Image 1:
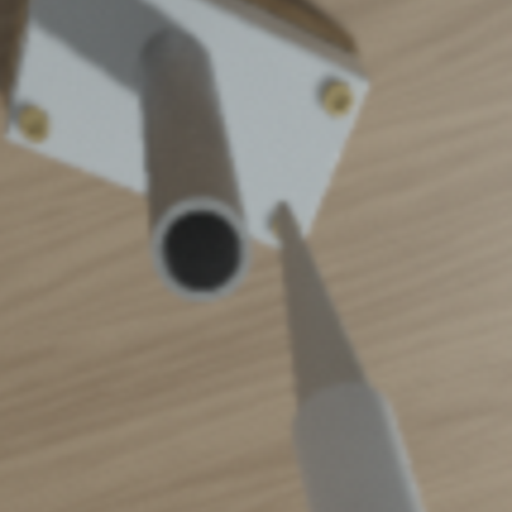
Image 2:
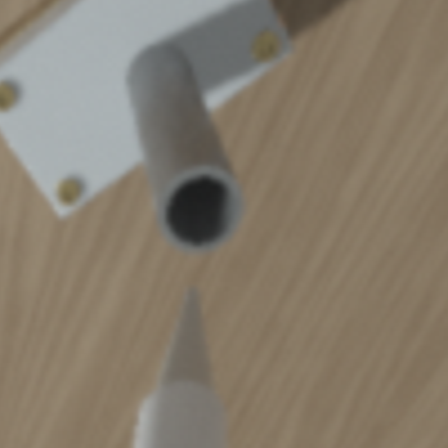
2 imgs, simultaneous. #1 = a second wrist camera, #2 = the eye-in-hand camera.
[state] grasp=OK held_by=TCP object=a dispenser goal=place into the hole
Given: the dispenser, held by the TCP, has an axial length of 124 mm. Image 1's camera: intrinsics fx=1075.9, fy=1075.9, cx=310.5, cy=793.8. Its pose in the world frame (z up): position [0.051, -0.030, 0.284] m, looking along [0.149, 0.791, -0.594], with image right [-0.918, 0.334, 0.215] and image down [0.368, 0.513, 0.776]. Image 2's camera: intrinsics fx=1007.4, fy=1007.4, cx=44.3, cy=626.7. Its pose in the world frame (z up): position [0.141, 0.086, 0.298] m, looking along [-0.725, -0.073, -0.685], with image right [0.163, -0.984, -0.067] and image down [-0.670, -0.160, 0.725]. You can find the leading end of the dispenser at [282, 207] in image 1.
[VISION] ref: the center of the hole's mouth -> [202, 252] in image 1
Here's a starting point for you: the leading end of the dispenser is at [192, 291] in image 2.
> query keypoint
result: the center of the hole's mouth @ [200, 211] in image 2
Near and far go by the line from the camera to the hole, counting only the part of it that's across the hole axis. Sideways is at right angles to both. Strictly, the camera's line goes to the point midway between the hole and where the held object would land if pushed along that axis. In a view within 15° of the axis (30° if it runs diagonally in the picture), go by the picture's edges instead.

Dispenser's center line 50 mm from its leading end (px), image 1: [340, 422]
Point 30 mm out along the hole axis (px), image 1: [215, 344]
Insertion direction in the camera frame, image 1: [-0.13, -0.76, 0.63]
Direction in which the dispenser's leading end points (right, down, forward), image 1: [-0.17, -0.85, 0.51]
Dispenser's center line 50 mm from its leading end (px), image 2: [182, 418]
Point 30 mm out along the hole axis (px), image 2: [222, 281]
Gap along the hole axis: 2.4 mm
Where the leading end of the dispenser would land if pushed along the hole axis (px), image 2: [191, 286]
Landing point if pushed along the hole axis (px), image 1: [280, 201]
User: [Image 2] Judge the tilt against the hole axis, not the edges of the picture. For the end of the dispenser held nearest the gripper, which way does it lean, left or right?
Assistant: left
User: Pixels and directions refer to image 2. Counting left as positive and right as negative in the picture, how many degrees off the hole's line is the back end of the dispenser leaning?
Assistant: 7.2°
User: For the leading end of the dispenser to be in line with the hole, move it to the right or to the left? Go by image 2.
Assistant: Right
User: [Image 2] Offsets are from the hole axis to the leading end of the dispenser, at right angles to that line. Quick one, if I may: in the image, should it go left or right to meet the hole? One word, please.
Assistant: right
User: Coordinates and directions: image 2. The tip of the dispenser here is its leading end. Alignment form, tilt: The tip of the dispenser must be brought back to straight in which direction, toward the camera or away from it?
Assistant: The tip must be brought back 5.3° toward the camera.
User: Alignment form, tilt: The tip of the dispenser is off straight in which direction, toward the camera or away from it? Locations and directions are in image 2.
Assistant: The tip is off straight by 5.3° away from the camera.
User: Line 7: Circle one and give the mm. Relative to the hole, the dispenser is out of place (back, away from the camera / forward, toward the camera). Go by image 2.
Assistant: Back, away from the camera, 13.6 mm
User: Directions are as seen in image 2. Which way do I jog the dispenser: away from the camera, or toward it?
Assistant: toward
